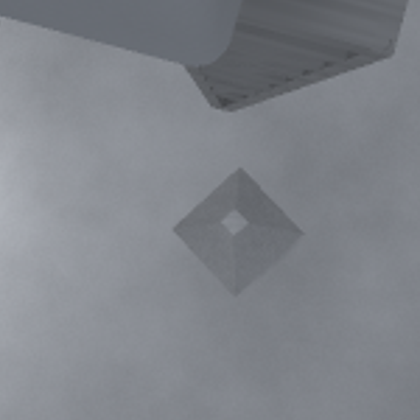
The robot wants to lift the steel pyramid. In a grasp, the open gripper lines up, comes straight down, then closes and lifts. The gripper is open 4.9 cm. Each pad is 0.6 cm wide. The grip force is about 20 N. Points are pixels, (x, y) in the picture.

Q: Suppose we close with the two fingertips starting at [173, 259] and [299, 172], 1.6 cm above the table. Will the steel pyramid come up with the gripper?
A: No
